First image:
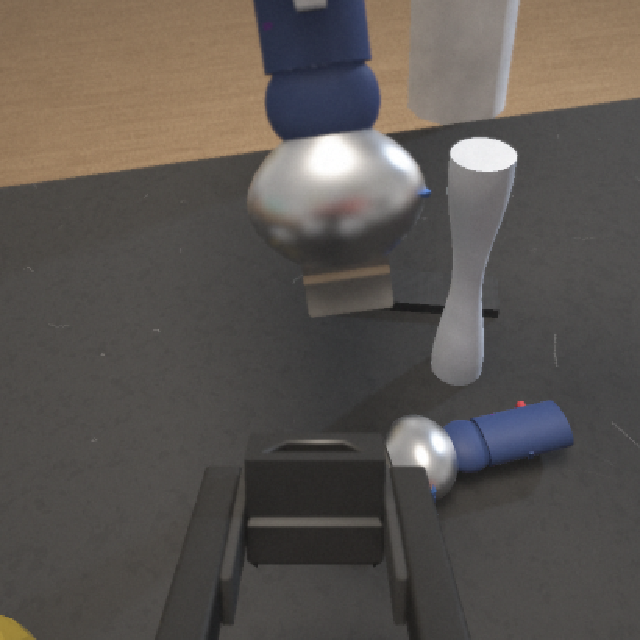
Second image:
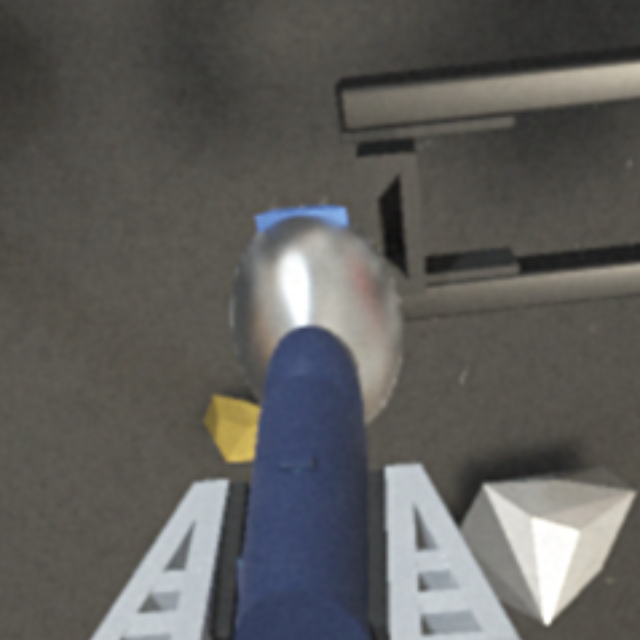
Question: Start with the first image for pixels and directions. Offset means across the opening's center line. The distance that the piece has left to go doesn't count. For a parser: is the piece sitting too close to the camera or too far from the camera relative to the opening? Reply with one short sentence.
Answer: It is too far from the camera.
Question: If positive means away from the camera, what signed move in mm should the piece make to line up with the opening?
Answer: -11 mm
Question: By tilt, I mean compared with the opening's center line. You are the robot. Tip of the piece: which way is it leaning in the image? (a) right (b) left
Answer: a
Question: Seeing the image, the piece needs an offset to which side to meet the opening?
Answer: The left
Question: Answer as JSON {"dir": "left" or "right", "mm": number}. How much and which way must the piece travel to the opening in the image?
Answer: {"dir": "left", "mm": 7}
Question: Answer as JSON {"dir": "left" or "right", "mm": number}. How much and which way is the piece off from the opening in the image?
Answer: {"dir": "right", "mm": 7}
